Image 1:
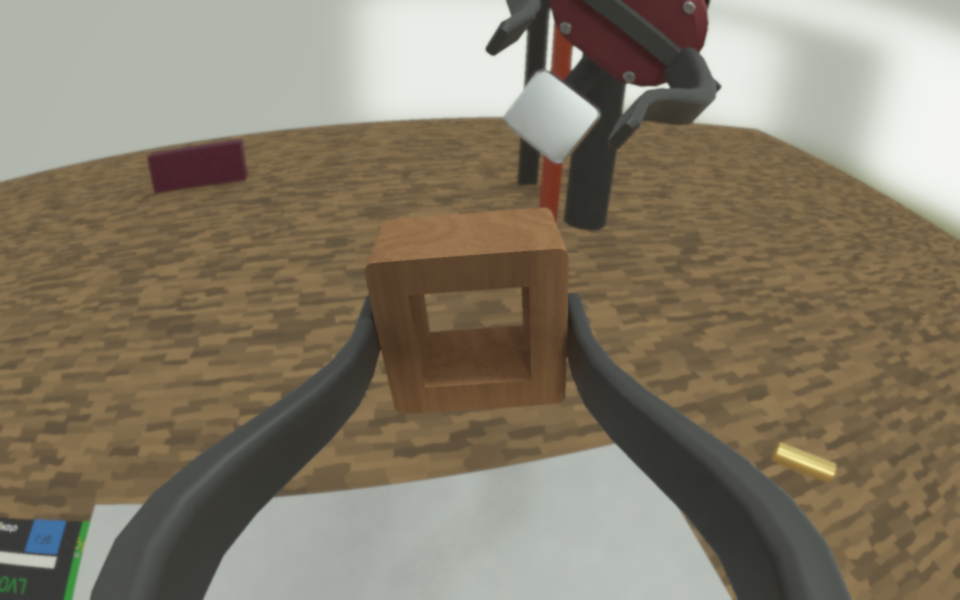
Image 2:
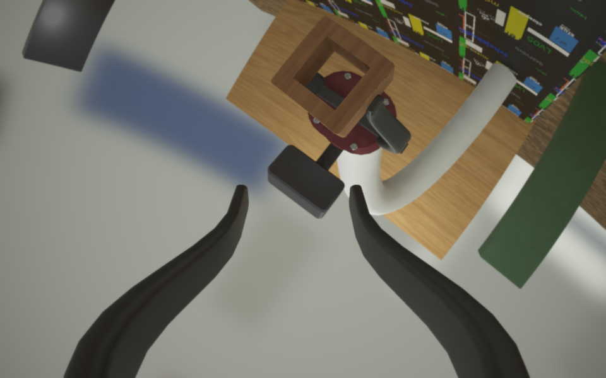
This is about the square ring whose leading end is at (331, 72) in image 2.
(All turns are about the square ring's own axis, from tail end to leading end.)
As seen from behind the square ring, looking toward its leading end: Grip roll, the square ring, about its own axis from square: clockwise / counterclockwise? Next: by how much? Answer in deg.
Counterclockwise, 4 deg
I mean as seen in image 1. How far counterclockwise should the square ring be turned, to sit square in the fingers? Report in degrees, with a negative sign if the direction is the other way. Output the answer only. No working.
-4
